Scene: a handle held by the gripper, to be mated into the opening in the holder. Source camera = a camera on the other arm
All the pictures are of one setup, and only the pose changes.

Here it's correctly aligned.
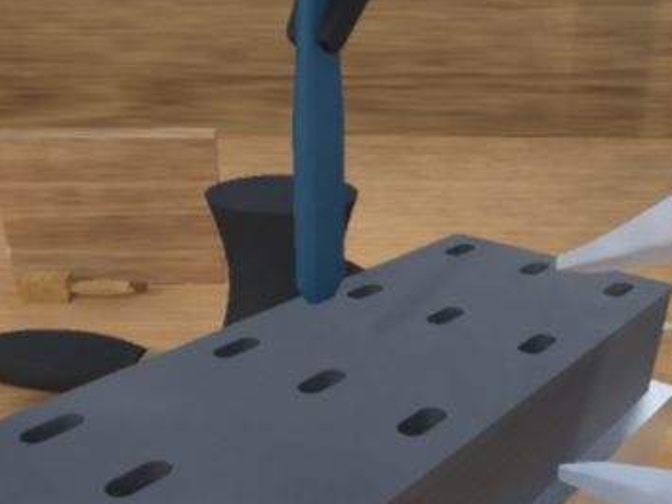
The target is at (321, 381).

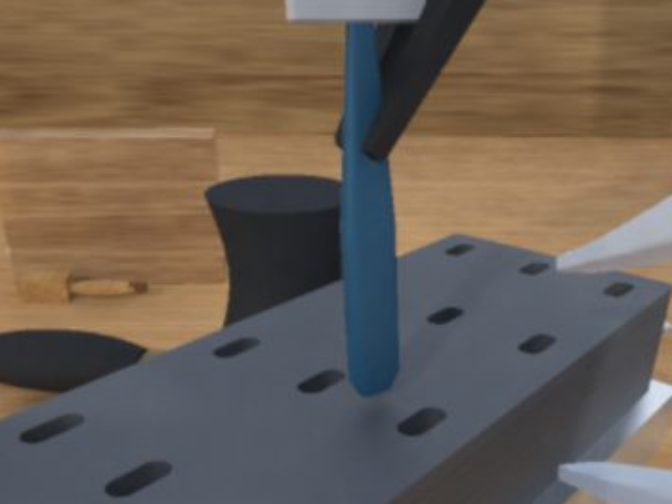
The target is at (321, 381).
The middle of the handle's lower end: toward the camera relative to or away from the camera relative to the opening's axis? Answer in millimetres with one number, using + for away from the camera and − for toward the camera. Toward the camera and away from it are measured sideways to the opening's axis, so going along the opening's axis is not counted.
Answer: -9.5
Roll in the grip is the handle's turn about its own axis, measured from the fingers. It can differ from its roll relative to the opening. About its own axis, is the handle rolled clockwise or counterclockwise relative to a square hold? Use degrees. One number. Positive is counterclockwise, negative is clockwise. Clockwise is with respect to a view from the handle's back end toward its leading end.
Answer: -5
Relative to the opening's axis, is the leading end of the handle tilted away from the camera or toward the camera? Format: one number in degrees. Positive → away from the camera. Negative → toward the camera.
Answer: -7
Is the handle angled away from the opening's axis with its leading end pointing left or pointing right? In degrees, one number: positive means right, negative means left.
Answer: 3
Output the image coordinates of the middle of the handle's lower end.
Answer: (374, 391)
